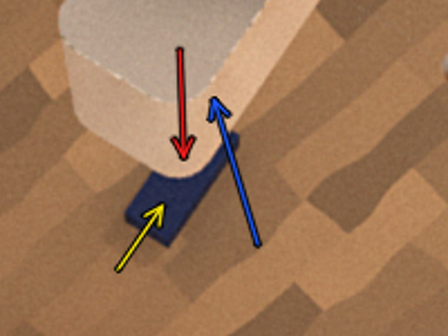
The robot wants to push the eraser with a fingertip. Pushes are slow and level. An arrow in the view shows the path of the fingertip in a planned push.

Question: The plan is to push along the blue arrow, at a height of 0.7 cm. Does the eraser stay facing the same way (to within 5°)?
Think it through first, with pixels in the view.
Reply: The push goes from [257, 244] to [214, 100].
In the view, it goes mostly up.
The center of mass is at [182, 178].
The push's line passes right of the center of mass.
Pushing up, right of the center of mass, turns it counterclockwise.
Answer: No
